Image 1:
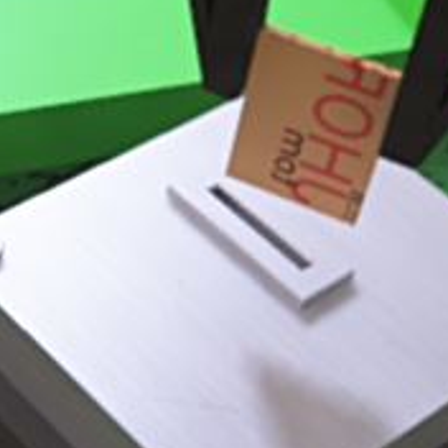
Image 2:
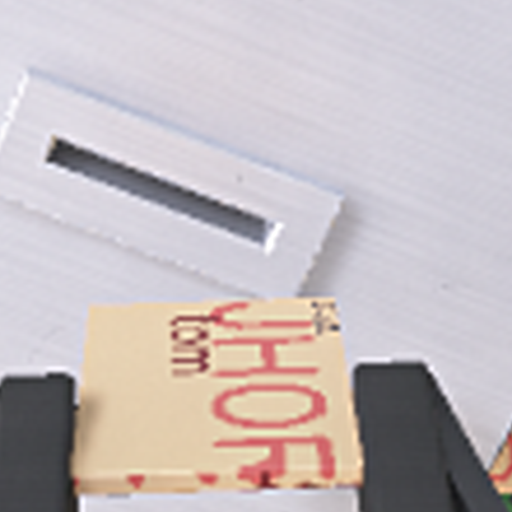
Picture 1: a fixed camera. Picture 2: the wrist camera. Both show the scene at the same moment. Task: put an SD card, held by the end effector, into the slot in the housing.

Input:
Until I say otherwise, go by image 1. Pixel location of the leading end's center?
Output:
(290, 198)

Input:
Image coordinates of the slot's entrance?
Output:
(260, 225)

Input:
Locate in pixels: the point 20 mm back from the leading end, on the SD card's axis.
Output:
(316, 109)

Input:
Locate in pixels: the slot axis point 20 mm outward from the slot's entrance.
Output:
(283, 143)

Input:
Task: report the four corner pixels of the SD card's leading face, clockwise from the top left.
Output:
(228, 169), (357, 220), (353, 227), (224, 176)

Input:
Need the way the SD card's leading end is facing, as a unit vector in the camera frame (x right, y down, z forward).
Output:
[-0.10, 0.70, 0.71]

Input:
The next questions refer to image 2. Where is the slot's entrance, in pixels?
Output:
(162, 194)

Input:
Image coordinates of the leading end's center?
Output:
(212, 309)

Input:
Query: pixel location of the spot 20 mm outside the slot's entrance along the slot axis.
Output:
(160, 277)

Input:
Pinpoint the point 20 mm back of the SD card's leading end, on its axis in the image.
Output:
(215, 410)

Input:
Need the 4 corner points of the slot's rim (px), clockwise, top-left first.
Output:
(56, 140), (276, 225), (265, 248), (46, 163)

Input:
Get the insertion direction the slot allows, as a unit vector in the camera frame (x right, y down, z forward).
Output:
[-0.03, -0.35, 0.94]

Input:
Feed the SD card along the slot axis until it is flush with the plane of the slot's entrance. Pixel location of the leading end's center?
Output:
(210, 248)

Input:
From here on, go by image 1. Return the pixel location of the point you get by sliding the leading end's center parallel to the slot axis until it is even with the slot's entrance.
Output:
(272, 256)

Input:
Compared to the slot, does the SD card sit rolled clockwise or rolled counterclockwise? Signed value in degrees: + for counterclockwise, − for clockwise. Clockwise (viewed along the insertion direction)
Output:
25

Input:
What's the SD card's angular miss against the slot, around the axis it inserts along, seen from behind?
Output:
25 degrees counterclockwise

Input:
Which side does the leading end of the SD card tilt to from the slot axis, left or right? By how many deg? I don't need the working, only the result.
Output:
0°

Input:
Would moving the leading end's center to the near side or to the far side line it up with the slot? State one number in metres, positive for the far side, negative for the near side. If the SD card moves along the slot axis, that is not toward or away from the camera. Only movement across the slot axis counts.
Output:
0.0070

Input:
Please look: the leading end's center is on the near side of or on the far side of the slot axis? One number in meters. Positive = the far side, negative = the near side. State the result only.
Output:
-0.0070

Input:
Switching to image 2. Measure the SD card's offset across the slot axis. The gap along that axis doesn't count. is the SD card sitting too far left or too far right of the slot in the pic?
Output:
too far right
